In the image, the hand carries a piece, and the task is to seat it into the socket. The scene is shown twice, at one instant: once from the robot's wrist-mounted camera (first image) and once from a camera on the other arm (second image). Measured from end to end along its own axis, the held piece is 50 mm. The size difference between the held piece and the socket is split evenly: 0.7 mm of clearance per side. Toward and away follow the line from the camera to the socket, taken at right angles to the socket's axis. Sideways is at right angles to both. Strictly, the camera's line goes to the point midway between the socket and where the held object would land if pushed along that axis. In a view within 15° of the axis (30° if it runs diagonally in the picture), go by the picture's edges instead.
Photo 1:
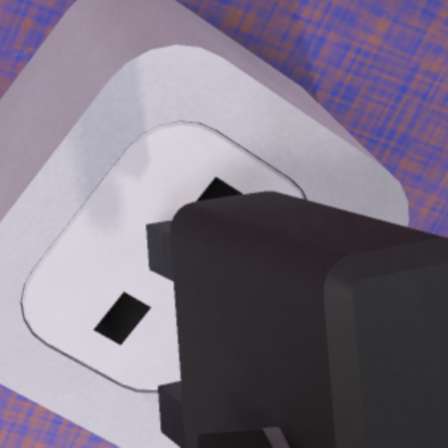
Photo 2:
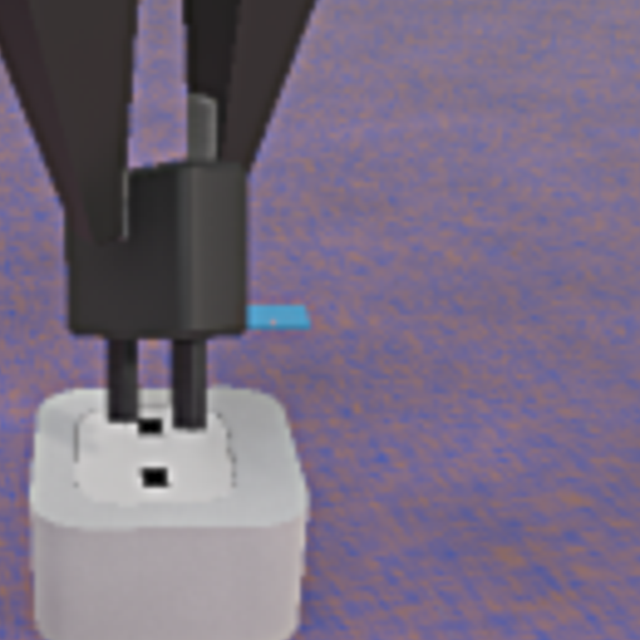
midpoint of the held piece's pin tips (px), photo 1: (164, 324)
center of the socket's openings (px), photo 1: (167, 262)
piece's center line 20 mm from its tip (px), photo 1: (244, 370)
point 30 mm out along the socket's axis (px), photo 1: (239, 406)
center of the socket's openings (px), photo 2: (152, 451)
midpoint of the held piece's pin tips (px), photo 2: (155, 426)
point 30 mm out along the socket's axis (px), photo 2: (154, 318)
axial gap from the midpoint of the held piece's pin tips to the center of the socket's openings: 8 mm
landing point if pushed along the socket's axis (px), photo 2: (154, 463)
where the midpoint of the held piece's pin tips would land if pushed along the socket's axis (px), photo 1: (148, 288)

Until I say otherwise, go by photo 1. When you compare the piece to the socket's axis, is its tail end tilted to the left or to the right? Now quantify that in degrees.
right, 19 degrees

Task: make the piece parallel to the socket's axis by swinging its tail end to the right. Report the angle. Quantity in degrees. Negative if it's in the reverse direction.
-19

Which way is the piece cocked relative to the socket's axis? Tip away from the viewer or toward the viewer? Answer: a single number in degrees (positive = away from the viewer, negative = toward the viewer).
12

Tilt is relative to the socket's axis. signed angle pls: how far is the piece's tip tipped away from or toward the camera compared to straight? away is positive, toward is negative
+12°

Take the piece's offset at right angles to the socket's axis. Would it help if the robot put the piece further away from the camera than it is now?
No

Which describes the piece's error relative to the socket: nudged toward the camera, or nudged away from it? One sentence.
It's nudged away from the camera.

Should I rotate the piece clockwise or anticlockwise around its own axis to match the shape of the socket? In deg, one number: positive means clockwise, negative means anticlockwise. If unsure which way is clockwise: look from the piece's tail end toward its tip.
35

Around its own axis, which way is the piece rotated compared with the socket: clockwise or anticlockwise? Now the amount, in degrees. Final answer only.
anticlockwise, 35 degrees
